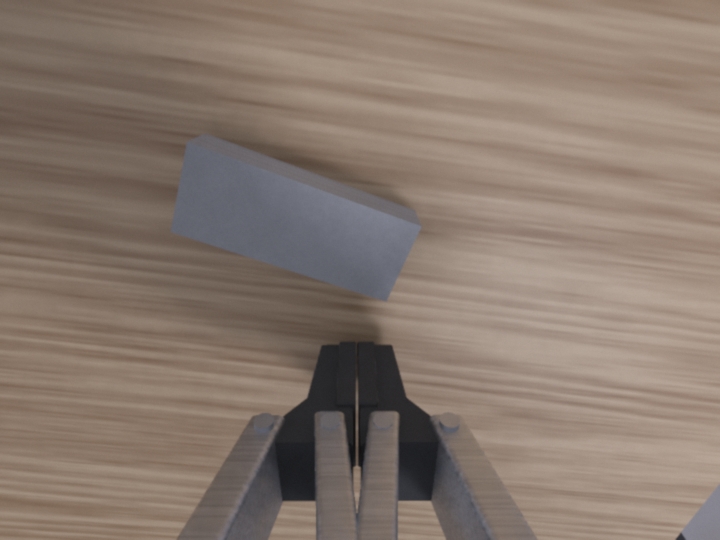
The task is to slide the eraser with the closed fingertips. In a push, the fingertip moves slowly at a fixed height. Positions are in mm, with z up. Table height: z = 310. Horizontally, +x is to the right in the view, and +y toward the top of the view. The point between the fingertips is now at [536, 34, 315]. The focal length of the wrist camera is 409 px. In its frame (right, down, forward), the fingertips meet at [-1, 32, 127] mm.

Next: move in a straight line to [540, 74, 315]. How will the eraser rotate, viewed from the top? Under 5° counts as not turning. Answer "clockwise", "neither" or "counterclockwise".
counterclockwise

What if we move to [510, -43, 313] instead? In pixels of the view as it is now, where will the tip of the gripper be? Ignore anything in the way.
[293, 518]
